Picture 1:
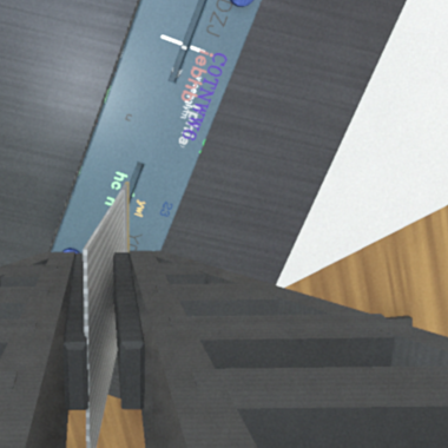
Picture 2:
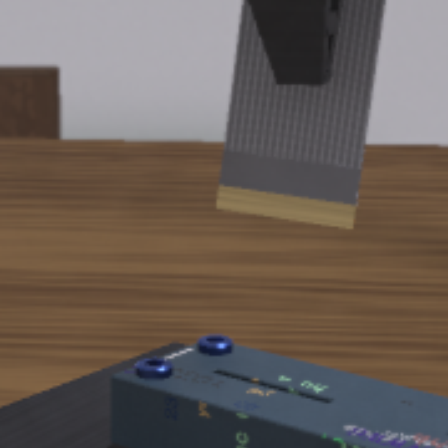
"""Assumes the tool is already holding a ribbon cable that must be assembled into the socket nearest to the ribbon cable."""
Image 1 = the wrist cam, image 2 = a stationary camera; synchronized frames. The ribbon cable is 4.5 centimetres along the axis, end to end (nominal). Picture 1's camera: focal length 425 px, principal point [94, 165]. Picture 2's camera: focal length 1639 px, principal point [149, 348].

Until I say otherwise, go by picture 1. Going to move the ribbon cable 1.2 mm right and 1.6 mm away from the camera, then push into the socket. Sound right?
Not yet. Tilt the ribbon cable's tail end 8° right and 6° away from the camera, pivoting on its tip. Roll it 21° clockwise, as seen from its tail end. Then make that move, and guide it straight in.
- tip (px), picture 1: [127, 239]
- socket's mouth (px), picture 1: [125, 206]
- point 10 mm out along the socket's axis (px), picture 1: [128, 217]
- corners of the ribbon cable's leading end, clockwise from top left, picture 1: [126, 183], [129, 183], [129, 293], [126, 293]
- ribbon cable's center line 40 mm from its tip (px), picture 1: [95, 339]
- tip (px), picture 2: [283, 218]
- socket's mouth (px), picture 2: [270, 385]
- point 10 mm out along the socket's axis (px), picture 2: [271, 330]
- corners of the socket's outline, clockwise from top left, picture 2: [210, 371], [216, 368], [333, 399], [327, 402]
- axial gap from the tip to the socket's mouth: 29.3 mm
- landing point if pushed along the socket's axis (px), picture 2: [279, 383]
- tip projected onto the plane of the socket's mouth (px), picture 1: [119, 201]
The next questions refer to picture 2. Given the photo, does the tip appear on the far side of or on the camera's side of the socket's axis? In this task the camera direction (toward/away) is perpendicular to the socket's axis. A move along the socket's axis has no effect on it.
far side
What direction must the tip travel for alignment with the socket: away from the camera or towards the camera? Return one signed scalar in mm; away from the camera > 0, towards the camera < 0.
-1.2
